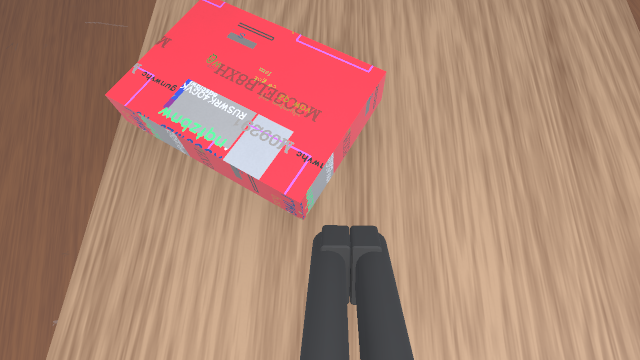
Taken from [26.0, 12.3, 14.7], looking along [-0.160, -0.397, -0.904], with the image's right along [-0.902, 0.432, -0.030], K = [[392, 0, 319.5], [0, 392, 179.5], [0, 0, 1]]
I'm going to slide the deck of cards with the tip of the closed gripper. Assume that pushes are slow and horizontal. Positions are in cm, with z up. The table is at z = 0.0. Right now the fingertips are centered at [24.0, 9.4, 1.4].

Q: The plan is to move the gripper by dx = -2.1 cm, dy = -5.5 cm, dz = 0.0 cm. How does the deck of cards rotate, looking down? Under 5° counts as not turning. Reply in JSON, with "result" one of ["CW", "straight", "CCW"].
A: {"result": "CCW"}
